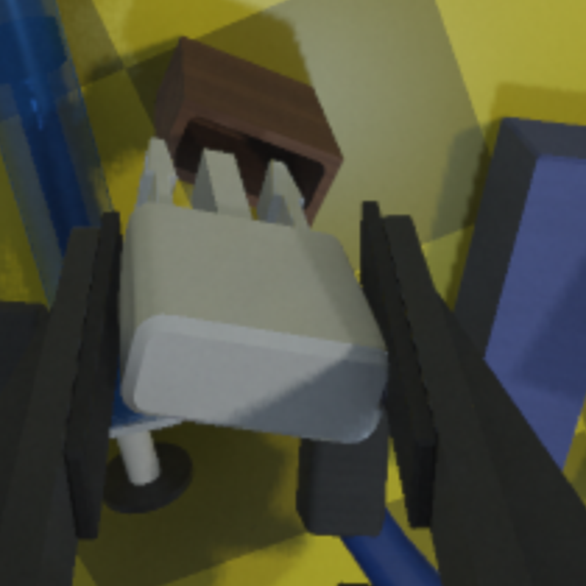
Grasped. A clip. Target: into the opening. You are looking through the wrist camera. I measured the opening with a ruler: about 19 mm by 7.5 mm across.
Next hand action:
Tilt the clip's back end 2.7° to the left, pivoting on its tip. Roll it 9.1° clockwise, as seen from its back end. Shift the clip 4.8 mm to the right and 2.9 mm further from the camera. Then slide it straight in.
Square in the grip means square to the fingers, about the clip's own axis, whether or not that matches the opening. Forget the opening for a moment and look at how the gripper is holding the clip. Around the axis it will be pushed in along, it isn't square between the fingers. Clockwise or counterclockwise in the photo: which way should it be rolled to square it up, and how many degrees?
counterclockwise, 16.3 degrees
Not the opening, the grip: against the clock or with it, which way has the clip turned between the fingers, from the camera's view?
with
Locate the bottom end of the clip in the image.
(211, 176)
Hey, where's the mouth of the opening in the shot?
(249, 165)
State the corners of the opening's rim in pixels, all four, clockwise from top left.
(191, 113), (328, 165), (304, 214), (169, 164)
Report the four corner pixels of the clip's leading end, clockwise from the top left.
(150, 137), (284, 163), (270, 213), (138, 189)
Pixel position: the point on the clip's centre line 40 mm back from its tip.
(254, 360)
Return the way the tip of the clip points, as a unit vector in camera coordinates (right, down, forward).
[-0.10, -0.39, 0.91]
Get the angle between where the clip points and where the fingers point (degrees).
8.7°
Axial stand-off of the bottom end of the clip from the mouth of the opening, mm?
8.8 mm
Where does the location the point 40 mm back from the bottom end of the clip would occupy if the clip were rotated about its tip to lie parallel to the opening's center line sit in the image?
(231, 353)
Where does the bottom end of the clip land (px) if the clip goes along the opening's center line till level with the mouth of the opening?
(208, 149)
